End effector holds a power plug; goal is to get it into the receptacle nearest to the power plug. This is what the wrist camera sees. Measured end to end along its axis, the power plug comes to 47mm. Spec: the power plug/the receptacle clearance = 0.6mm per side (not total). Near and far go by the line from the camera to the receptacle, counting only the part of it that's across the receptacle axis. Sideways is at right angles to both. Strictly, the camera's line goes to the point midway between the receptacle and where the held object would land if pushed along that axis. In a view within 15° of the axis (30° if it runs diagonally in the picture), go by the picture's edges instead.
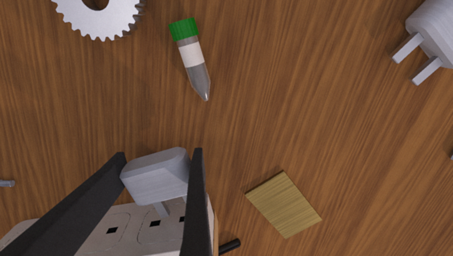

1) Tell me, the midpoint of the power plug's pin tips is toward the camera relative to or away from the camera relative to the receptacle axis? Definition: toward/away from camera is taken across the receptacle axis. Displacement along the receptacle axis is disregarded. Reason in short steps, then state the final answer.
Tip at [180, 212], receptacle at [169, 221]
Gap along the axis ≈ 7.5 mm
Pushed straight in, it lands at [182, 219]
Its miss has a component of 4.5 px toward the camera
Scale that way ≈ 0.95 px/mm
Offset = 4.5 / 0.95 = 4.7 mm
=> Toward

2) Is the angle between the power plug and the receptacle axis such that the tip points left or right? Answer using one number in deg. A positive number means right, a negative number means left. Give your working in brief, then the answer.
Tip at [180, 212]
30 mm back along its center line: [162, 179]
If it were straight, that would be at [168, 178]
The difference has a component of 6.0 px left
At about 1.6 px/mm, that's 6.0 / 1.6 = 3.8 mm
Its back end leans asin(3.8 / 30) = 7° that way, so its tip points right
=> 7

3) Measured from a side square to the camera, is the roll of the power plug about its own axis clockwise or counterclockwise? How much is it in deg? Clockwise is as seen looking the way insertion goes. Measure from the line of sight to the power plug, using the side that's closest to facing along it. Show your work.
Across its tip, its midline runs from [162, 216] to [198, 207]
Square to the camera, that would run from [161, 223] to [197, 200]
So it's rolled about 30° clockwise
=> 30° clockwise

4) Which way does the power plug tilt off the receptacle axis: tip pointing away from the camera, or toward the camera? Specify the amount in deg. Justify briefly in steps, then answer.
If it were straight, the power plug would be seen about 49° from end-on
It's seen about 53° from end-on
Its back end leans 53 - 49 = 4° away from the camera, so its tip points toward the camera
=> 4° toward
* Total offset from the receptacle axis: 10.0 mm
